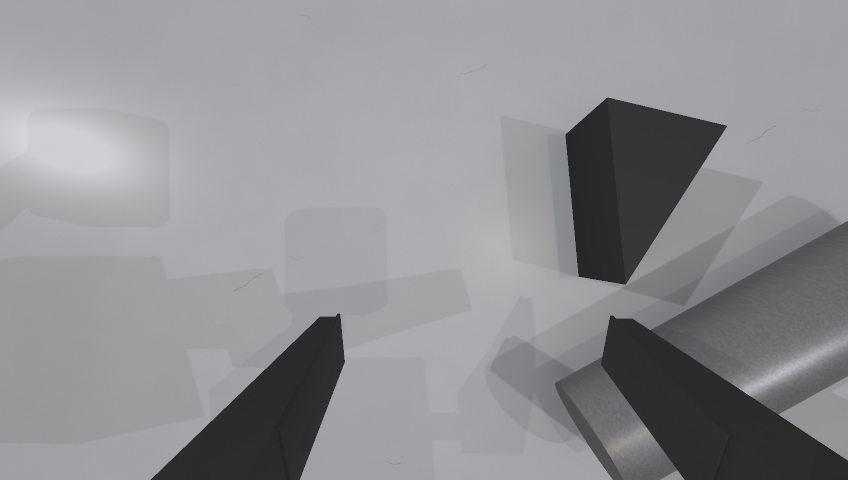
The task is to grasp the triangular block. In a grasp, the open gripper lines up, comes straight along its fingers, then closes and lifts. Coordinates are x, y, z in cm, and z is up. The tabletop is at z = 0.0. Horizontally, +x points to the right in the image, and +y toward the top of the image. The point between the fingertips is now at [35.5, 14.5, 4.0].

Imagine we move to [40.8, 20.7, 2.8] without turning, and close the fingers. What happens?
It's held firmly, and lifts cleanly.
